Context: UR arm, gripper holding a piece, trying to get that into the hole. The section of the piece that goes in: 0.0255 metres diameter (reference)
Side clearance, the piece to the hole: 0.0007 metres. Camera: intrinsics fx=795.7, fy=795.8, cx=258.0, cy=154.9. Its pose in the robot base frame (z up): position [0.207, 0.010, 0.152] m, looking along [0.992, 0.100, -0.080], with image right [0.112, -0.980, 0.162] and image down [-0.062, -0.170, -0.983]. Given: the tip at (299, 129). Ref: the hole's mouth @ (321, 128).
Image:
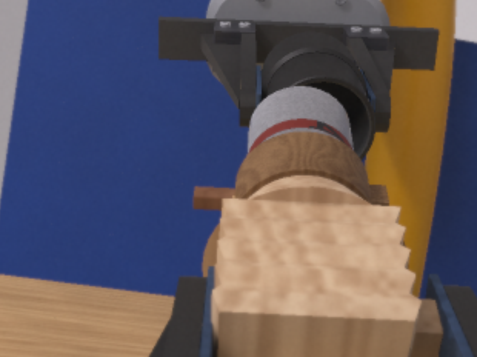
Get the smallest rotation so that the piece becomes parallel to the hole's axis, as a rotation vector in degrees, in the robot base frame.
[-2, 11, 0]
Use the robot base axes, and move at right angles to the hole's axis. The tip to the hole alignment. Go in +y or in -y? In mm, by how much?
-y, 8 mm
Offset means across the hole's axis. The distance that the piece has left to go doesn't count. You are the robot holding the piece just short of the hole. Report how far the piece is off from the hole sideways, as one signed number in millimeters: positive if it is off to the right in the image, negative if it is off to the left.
-6 mm
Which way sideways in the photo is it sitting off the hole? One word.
left
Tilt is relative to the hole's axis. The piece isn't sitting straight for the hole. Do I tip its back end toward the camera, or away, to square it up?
Toward
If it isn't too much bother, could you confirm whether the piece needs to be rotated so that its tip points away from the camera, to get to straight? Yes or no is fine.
Yes
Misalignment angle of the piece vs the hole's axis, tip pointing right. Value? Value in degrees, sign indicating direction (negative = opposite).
4
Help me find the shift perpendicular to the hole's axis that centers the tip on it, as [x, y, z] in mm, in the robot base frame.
[3.0, -8.4, -5.7]
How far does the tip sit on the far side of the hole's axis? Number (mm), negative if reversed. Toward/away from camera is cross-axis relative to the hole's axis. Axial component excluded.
-9
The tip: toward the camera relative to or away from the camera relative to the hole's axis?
toward
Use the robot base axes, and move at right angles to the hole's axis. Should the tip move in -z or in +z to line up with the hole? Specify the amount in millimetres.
-z, 6 mm
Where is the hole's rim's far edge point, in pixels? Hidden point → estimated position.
(330, 171)
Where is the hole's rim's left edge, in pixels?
(275, 138)
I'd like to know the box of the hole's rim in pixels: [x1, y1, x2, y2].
[274, 82, 369, 172]
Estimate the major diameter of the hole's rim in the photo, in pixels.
96 px
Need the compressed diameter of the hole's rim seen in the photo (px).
89 px
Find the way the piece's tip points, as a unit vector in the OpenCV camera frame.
[0.02, -0.53, 0.85]
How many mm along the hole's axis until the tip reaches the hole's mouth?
22 mm
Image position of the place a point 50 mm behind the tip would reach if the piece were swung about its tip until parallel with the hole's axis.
(313, 211)
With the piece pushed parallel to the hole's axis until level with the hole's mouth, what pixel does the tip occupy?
(295, 103)
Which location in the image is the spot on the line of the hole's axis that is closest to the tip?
(328, 155)
